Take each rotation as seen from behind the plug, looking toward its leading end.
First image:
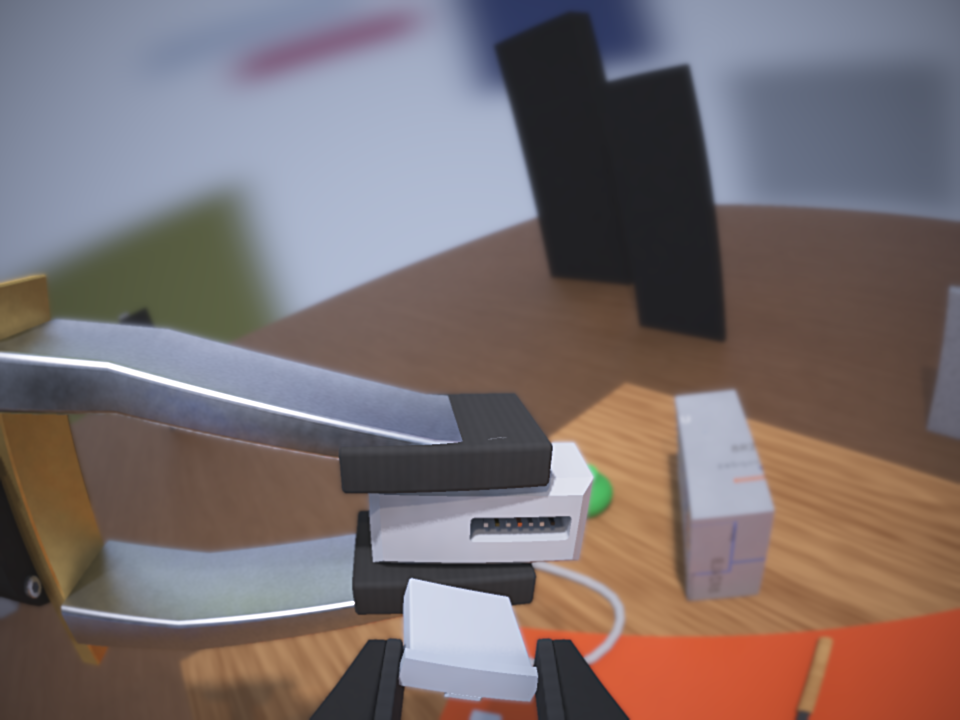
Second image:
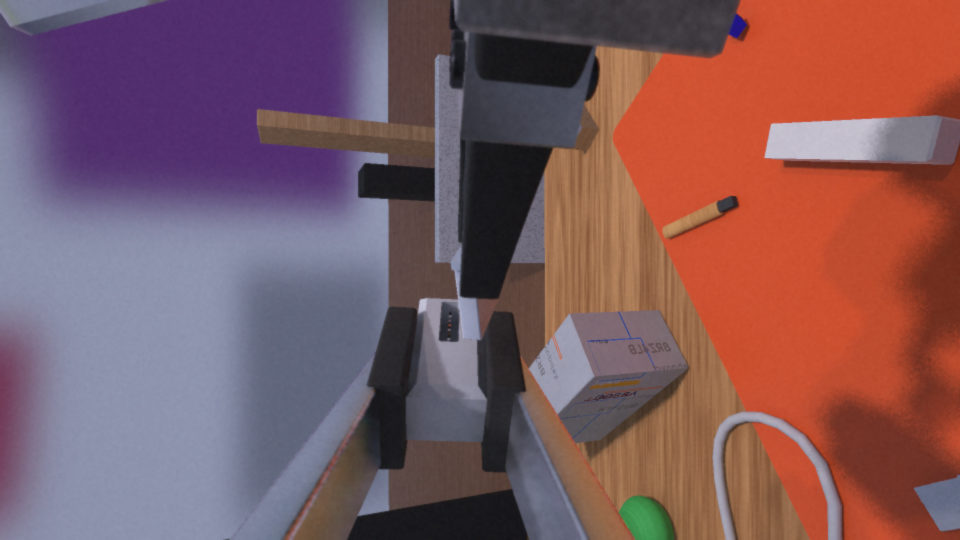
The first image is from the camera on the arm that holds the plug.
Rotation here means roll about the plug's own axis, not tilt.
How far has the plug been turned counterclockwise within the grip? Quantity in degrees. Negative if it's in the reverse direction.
-17

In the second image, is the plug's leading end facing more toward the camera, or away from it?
away
